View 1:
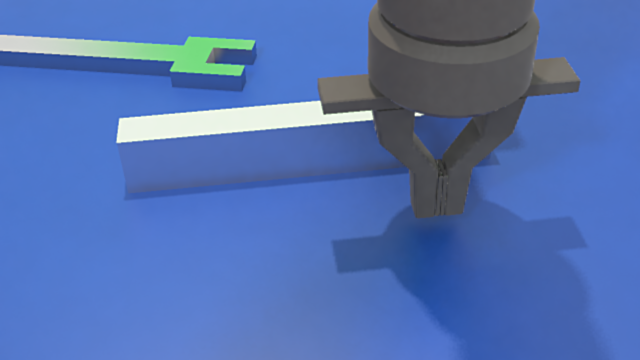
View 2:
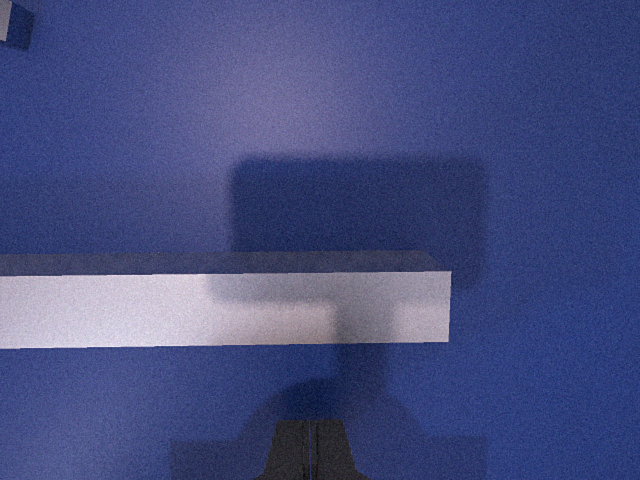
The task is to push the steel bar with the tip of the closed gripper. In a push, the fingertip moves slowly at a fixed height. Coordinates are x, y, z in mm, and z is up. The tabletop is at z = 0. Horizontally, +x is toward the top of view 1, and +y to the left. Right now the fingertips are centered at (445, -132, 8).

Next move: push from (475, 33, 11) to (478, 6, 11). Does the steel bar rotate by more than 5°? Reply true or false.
false
